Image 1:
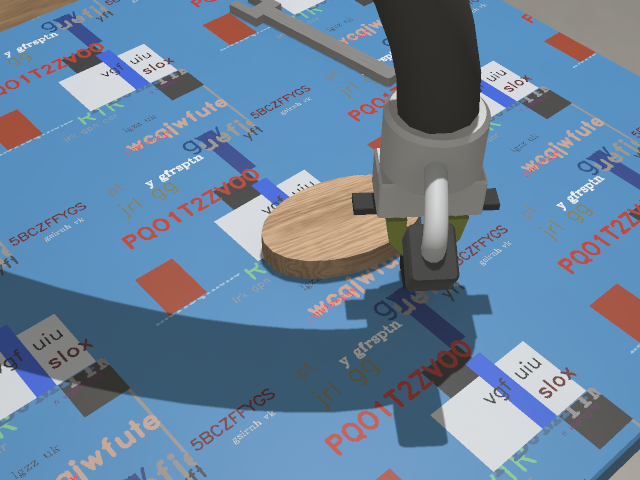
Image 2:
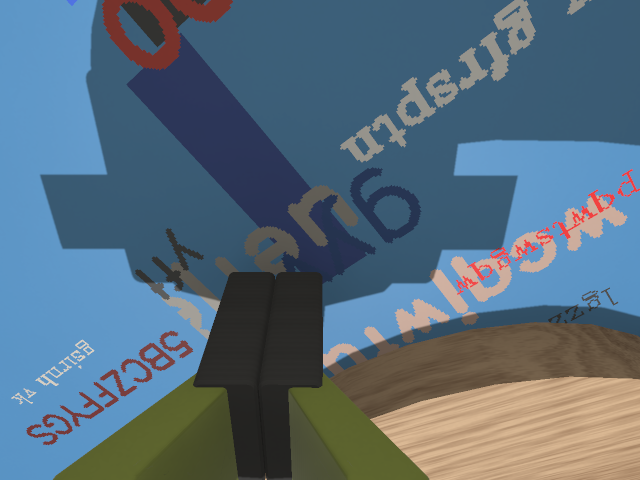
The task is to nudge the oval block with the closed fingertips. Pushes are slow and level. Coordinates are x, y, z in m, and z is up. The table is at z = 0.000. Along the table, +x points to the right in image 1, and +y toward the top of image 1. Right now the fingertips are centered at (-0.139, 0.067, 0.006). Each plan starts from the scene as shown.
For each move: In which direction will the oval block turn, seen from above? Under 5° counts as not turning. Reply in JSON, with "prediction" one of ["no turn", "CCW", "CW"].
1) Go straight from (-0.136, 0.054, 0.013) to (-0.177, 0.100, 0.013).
{"prediction": "no turn"}
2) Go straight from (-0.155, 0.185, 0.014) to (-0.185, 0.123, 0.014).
{"prediction": "no turn"}
